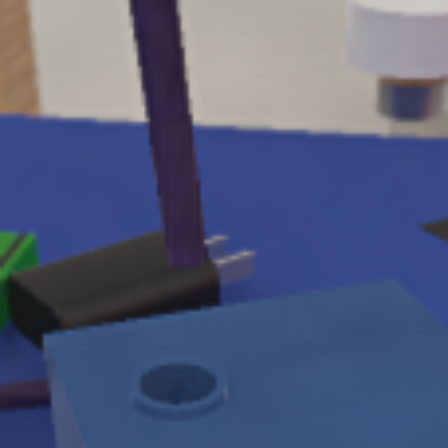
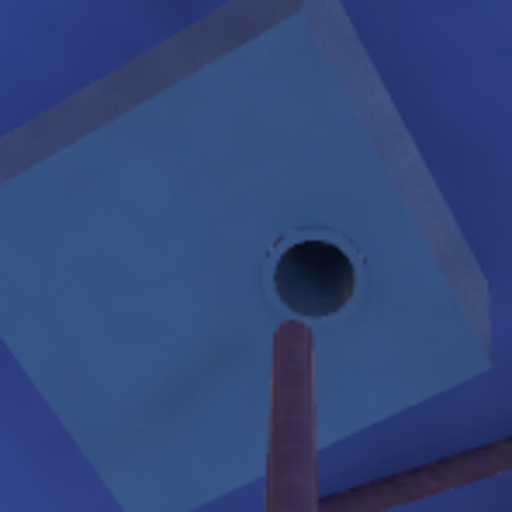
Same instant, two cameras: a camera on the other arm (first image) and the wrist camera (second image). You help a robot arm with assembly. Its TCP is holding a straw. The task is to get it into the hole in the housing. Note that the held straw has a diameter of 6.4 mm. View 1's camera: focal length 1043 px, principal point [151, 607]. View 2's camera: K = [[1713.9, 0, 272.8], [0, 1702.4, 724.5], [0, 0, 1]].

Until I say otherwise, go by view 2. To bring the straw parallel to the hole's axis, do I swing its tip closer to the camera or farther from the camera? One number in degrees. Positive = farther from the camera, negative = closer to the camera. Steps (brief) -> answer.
Tip at [293, 340]
50 mm back along its center line: [292, 445]
If it were straight, that would be at [267, 503]
The difference has a component of 58.5 px closer to the camera
At about 6.69 px/mm, that's 58.5 / 6.69 = 8.7 mm
Its rear end leans asin(8.7 / 50) = 10° that way, so its tip points farther from the camera
So: -10
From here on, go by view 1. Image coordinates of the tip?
[188, 258]
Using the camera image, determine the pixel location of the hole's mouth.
[177, 383]
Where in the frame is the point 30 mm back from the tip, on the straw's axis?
[161, 62]
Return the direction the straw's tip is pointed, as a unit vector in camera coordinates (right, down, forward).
[0.15, 0.63, 0.77]
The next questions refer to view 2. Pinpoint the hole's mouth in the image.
[314, 279]
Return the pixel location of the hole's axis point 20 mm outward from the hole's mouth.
[307, 331]
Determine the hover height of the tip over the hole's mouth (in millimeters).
22.1 mm
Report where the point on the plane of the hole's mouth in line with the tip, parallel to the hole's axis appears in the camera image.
[302, 282]
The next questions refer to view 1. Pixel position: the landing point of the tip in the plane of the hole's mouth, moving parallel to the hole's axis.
[190, 382]
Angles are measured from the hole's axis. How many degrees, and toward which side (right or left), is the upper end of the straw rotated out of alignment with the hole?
6° to the left
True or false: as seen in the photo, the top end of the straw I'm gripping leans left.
True
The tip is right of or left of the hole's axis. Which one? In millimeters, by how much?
right, 2.2 mm
